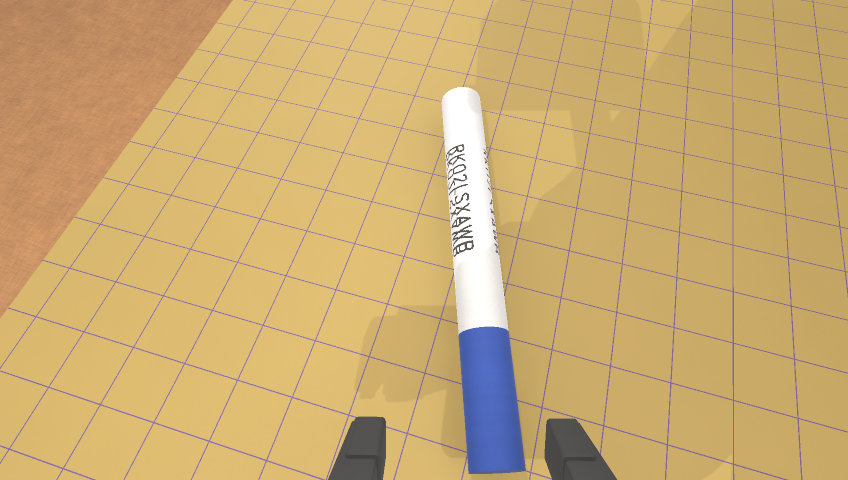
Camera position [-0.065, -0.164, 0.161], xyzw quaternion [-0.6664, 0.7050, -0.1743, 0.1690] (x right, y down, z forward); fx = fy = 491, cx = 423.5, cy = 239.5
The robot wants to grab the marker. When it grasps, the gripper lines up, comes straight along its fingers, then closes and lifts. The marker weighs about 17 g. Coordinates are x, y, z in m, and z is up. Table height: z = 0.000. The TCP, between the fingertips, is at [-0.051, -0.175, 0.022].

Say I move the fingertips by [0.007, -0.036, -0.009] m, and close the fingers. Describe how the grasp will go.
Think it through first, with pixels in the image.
Open fingertips: [511, 406] and [656, 407]
Their height above the table: 0.013 m
Way in: a finger hits the marker at [497, 442].
Answer: A finger hits the marker on the way in.

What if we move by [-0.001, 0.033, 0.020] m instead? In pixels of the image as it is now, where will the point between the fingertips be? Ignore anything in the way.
[325, 442]

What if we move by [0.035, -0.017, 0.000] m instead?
[511, 309]
